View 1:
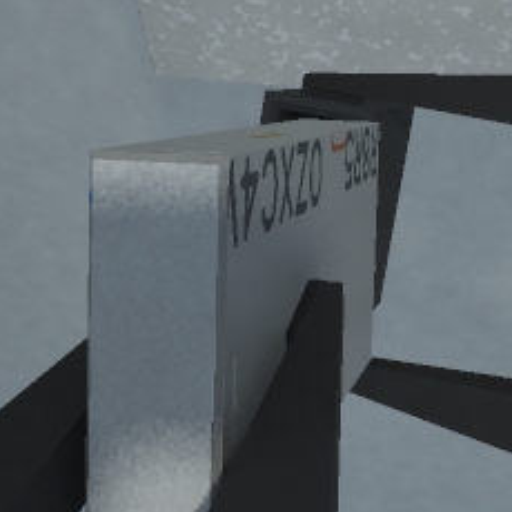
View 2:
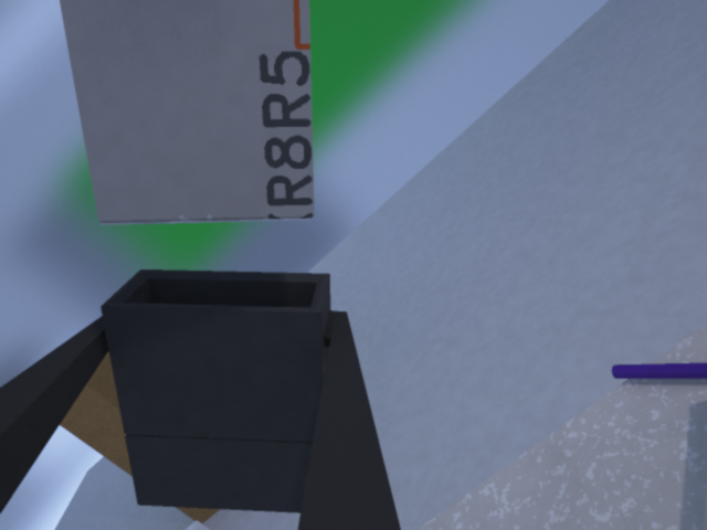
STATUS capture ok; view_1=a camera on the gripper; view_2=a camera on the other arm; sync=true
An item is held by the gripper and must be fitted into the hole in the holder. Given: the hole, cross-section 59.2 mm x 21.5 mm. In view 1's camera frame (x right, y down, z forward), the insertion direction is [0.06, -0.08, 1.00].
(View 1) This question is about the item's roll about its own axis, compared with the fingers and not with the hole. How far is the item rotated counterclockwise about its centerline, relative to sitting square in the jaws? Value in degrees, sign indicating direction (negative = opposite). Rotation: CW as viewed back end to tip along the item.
0
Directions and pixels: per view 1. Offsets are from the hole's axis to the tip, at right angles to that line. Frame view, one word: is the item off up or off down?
up
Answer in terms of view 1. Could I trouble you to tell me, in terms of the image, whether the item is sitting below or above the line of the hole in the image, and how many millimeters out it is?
Above, 1 mm
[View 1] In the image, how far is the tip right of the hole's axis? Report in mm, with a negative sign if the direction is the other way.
+16
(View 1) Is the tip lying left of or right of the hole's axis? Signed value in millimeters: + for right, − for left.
+16
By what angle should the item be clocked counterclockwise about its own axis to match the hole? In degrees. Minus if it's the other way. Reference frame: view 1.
-8
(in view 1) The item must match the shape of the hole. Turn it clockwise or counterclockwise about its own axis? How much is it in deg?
8° clockwise
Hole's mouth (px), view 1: [299, 226]
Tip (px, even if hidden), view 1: [338, 238]
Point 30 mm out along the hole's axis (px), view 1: [269, 243]
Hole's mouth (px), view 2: [222, 288]
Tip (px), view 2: [213, 213]
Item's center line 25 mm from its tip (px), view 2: [204, 121]
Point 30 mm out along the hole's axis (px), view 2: [214, 197]
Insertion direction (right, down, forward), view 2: [0.00, 0.93, 0.38]
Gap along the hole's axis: 30 mm
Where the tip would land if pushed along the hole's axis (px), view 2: [222, 310]
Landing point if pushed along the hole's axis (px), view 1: [361, 222]
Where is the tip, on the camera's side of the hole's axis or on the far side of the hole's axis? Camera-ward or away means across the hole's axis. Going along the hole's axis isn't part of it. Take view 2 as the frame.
Camera's side
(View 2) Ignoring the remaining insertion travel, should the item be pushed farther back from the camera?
Yes.
